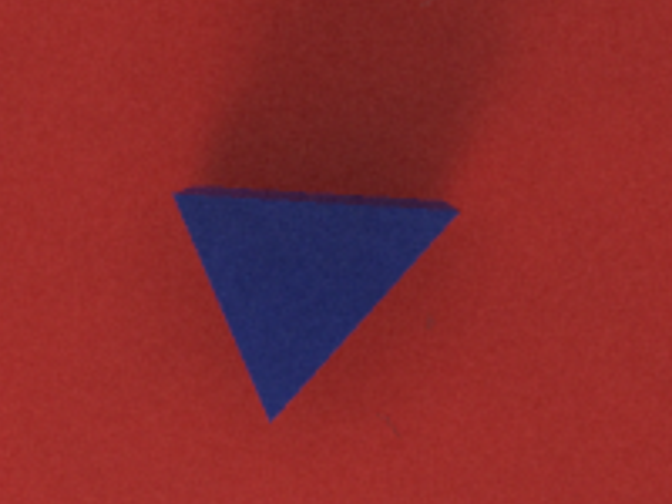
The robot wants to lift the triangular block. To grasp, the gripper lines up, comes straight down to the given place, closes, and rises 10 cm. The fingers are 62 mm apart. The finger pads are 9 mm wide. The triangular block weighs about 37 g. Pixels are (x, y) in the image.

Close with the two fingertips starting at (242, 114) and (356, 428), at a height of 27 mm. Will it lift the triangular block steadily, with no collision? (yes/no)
yes
